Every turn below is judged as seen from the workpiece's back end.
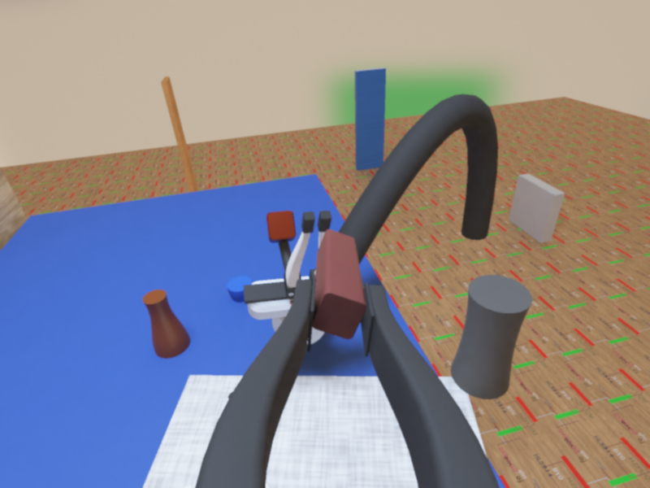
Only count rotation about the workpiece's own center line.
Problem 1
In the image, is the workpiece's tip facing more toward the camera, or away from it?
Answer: Away
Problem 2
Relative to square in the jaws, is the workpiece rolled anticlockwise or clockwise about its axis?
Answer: Clockwise
